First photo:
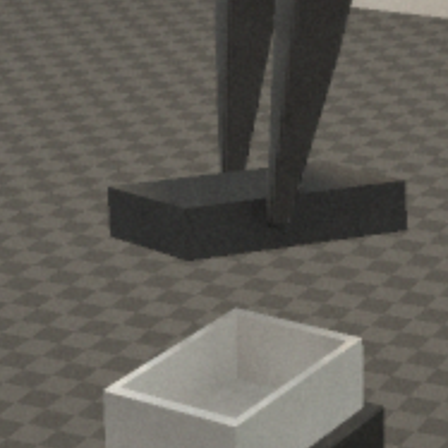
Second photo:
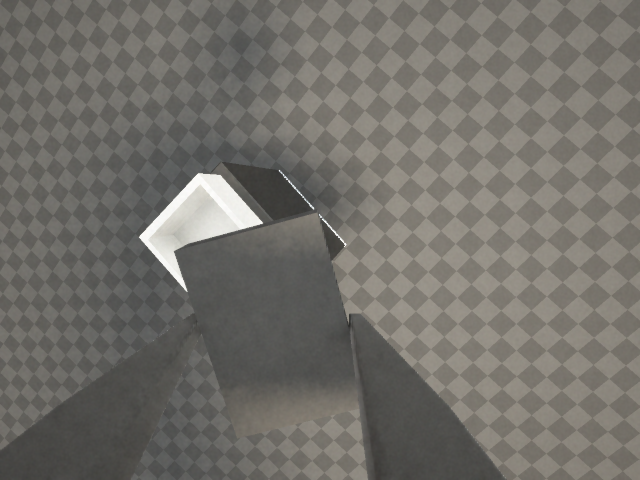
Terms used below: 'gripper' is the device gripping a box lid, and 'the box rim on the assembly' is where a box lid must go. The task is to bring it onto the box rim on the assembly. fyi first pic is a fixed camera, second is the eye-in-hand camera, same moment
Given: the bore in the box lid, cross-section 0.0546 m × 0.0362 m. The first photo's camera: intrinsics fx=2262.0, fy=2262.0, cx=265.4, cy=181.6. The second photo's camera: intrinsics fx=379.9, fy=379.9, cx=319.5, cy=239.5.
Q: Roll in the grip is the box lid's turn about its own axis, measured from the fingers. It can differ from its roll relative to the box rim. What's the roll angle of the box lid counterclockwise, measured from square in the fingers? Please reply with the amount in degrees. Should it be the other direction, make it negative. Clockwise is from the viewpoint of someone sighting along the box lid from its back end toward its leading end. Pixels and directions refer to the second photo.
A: +15
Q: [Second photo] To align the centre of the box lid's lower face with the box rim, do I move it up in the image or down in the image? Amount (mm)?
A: up, 13 mm
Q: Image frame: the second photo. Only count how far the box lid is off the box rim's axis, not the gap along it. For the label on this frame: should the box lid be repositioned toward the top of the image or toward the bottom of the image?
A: Top
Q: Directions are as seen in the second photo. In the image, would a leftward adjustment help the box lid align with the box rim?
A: Yes
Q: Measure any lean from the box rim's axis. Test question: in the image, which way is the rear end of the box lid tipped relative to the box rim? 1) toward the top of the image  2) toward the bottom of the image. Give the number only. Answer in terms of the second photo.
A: 2
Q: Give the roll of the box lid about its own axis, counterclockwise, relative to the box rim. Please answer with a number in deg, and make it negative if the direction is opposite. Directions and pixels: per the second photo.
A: -28
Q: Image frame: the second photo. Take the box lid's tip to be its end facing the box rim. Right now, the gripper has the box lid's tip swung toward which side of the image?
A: Left
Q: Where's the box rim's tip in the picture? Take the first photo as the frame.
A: (235, 363)
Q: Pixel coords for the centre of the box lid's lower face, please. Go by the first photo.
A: (257, 233)
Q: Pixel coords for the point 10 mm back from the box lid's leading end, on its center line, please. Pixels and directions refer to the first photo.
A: (256, 192)
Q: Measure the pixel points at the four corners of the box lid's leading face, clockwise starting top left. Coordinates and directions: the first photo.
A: (109, 236), (320, 208), (407, 230), (186, 261)
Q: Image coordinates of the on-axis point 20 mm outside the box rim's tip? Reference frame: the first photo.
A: (233, 283)
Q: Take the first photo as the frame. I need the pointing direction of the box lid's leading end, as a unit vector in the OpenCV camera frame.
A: [0.04, 0.99, 0.16]
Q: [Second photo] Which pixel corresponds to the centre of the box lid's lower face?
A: (279, 315)
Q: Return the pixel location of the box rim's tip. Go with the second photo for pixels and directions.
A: (214, 259)
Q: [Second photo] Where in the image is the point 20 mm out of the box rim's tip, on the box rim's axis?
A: (186, 270)
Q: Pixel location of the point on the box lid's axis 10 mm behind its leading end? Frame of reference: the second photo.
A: (276, 328)
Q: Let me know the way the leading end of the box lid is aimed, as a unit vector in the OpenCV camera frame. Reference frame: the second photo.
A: [0.00, -0.16, 0.99]
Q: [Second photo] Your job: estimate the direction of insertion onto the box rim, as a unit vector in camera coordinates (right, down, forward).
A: [0.19, -0.13, 0.97]
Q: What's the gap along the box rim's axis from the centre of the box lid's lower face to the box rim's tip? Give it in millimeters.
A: 19 mm
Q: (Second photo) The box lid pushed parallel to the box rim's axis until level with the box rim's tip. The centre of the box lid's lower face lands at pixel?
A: (294, 298)
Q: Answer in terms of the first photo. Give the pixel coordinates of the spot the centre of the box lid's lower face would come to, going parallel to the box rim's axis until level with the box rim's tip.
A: (259, 305)
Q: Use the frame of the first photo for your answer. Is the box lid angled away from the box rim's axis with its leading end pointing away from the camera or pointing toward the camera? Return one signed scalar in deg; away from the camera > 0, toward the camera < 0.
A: -11
